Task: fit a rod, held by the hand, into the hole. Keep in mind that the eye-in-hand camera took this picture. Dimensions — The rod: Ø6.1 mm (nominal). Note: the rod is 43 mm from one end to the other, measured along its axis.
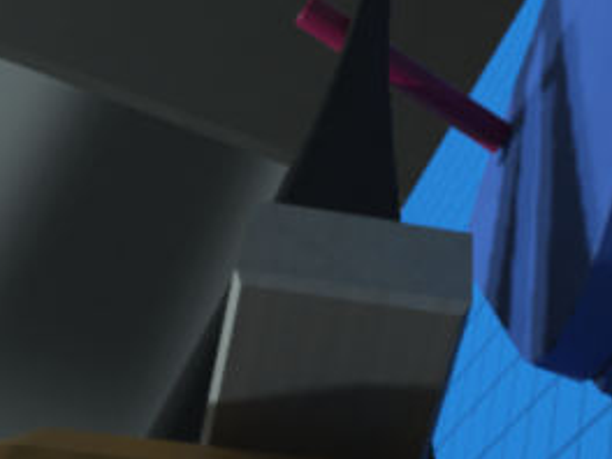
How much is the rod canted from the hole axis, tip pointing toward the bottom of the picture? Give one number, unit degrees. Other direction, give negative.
12
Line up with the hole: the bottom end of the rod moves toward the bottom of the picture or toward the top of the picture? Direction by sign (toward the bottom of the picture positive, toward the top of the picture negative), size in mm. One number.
1.0
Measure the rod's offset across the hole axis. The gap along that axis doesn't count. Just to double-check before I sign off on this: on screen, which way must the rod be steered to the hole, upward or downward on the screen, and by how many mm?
Downward, 1.0 mm
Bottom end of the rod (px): (502, 139)
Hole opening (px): (505, 146)
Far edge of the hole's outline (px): (502, 145)
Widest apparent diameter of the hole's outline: 37 px
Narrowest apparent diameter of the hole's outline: 7 px
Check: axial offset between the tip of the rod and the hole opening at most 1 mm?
Yes
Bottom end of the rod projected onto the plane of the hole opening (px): (505, 140)
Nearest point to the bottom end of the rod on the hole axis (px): (501, 145)
